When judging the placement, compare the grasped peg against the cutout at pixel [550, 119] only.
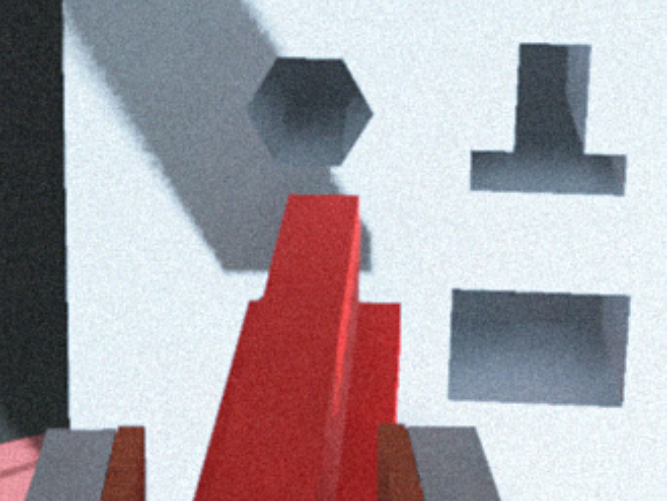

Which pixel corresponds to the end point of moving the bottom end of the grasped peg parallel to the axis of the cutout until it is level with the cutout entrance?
(326, 249)
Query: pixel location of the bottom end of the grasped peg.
(324, 266)
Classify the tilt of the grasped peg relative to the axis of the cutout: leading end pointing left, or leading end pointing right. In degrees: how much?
1.4° right
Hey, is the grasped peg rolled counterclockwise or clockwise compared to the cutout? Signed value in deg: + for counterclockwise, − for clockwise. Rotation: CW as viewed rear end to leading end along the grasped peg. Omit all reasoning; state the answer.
1.6
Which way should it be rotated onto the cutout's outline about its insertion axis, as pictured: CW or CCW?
CW
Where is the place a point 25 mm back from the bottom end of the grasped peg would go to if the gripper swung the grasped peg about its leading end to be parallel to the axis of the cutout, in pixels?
(315, 349)
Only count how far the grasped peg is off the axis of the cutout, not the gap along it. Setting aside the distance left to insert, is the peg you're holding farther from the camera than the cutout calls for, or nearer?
Farther
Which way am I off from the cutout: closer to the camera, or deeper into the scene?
Deeper into the scene.
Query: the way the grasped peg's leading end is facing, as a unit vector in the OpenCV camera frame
[0.10, -0.27, 0.96]
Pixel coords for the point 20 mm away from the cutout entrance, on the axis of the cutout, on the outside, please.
(565, 170)
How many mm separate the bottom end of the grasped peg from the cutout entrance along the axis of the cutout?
6.0 mm
